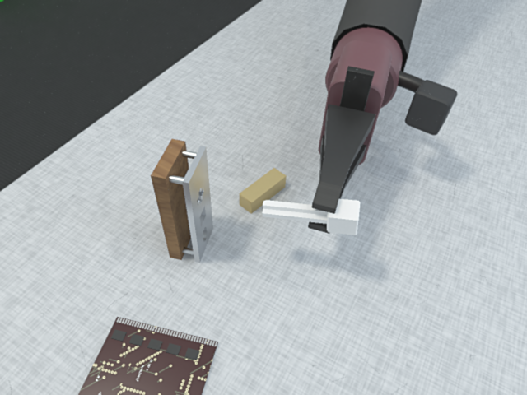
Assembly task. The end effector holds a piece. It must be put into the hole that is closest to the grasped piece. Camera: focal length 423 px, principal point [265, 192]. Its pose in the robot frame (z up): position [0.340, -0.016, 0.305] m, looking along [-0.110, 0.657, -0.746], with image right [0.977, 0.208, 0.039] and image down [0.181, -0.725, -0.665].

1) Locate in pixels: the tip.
[264, 208]
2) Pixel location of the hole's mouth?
[200, 196]
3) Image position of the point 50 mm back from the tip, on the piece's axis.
[332, 215]
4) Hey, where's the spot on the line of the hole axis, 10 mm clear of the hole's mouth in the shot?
[213, 198]
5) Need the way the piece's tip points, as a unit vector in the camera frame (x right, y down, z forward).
[-0.97, -0.09, 0.22]
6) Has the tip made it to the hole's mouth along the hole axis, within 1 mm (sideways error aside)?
no
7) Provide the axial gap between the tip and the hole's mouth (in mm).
48.4 mm
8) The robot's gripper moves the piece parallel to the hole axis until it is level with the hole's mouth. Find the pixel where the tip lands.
[201, 195]
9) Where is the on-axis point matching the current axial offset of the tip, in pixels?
[263, 208]
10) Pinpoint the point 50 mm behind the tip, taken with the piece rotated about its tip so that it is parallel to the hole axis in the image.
[331, 221]
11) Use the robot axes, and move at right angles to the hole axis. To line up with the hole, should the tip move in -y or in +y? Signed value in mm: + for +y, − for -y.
-1.9
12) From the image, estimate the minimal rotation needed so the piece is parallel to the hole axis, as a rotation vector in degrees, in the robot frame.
[0, 8, 0]
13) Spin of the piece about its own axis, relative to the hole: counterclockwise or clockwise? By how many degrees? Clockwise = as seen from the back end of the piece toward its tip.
Hard to tell from this view: somewhere between 8° clockwise and 20° counterclockwise. A closer look or another angle would help.
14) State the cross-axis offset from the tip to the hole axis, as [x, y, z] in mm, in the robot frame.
[0.0, -1.9, 1.6]
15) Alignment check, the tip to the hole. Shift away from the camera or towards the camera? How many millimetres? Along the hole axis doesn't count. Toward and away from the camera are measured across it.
Can't tell exactly from this view: somewhere between 4.0 mm towards and 8.0 mm away. A closer look or another angle would help.
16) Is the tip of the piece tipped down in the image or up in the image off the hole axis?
down
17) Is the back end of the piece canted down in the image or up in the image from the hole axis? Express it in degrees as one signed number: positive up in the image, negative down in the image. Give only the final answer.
5
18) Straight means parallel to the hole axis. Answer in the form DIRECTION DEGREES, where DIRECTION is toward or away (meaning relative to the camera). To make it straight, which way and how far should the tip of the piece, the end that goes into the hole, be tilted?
toward 6
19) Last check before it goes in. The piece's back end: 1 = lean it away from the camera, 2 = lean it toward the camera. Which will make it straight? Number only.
1
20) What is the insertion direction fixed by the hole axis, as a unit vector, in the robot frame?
[-1.00, 0.01, 0.00]
